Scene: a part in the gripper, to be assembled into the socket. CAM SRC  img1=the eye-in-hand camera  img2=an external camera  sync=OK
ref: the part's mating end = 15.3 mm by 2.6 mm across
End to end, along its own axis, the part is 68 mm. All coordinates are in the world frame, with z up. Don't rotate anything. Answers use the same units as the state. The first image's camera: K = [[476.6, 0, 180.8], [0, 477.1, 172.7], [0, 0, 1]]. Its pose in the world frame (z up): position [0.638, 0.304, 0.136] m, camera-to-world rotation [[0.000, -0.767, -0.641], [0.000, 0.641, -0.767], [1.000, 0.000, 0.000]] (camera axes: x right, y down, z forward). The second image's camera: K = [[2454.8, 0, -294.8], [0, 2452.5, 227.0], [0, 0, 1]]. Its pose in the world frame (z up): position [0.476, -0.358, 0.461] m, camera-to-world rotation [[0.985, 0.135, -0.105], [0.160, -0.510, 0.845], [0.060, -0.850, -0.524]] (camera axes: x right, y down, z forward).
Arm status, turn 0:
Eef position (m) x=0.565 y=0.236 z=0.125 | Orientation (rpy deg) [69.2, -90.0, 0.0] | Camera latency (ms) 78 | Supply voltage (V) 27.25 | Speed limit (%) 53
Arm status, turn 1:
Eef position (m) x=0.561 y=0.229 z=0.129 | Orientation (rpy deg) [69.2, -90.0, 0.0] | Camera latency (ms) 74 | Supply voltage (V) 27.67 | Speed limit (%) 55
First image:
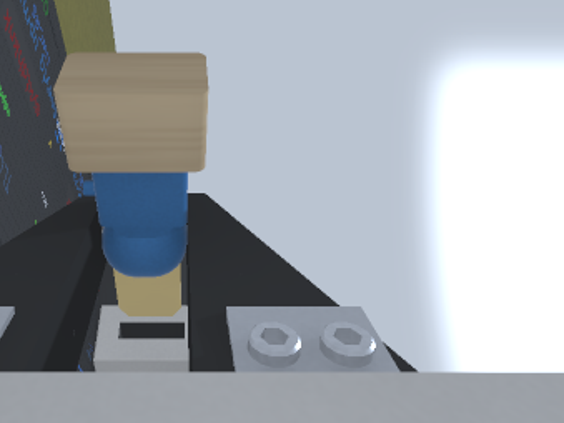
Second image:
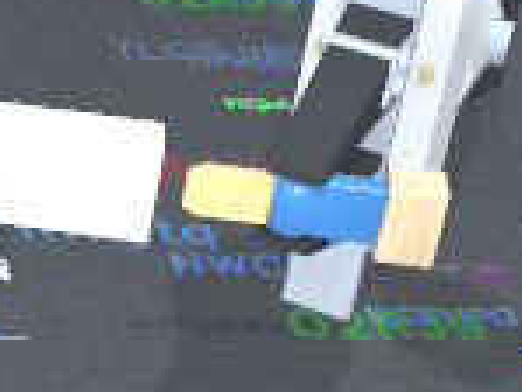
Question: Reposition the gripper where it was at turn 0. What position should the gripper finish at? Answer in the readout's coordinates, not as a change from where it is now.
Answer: x=0.565 y=0.236 z=0.125
